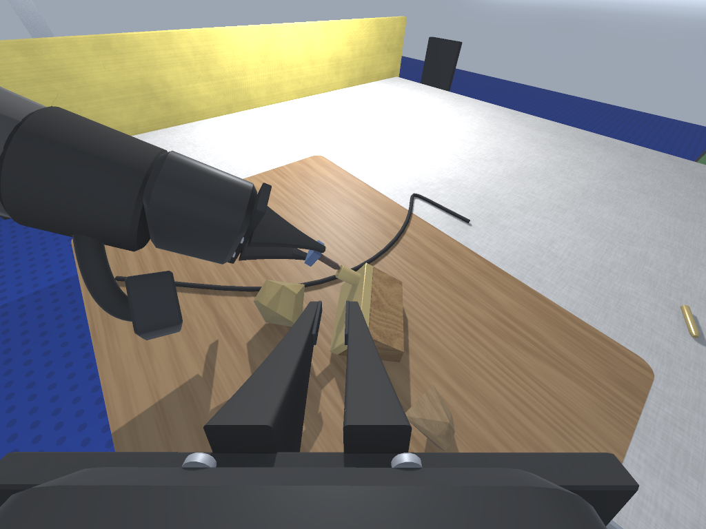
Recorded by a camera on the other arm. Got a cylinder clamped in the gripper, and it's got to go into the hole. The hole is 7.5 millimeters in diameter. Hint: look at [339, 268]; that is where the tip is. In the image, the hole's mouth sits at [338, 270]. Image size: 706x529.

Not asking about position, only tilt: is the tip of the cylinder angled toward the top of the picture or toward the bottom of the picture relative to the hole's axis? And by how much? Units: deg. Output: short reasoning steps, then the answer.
Tip at [339, 268]
30 mm back along its center line: [313, 252]
If it were straight, that would be at [312, 254]
The difference has a component of 2.3 px toward the top of the picture
At about 1.07 px/mm, that's 2.3 / 1.07 = 2.1 mm
Its back end leans asin(2.1 / 30) = 4° that way, so its tip points toward the bottom of the picture
Answer: Down, 4°
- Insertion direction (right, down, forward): [0.83, 0.44, 0.34]
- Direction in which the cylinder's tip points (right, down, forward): [0.79, 0.50, 0.36]
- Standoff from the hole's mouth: 0.3 mm
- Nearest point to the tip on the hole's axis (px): [338, 270]
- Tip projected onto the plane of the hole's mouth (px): [339, 268]
